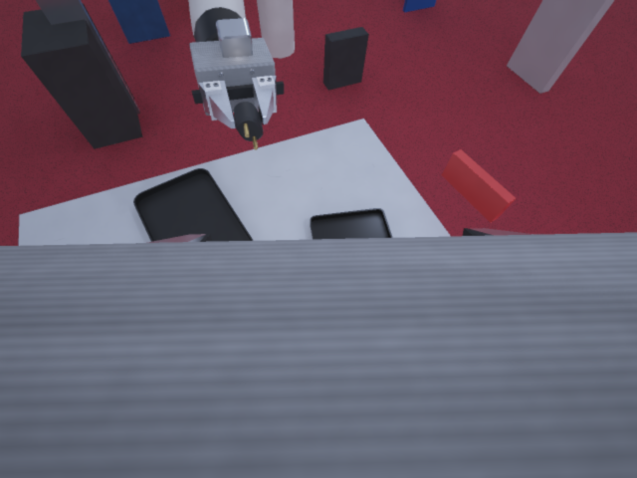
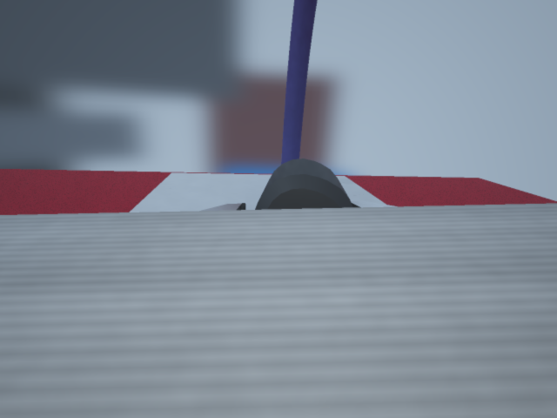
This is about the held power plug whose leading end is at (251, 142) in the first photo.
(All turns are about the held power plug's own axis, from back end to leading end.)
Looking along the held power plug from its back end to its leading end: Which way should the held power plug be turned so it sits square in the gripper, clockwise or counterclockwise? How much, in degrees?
counterclockwise, 22°
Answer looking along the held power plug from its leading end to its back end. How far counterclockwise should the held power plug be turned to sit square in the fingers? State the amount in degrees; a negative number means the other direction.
-22
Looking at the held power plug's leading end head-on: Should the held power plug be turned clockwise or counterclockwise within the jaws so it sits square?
clockwise
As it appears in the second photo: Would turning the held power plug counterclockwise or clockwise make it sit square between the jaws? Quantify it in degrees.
counterclockwise, 22°
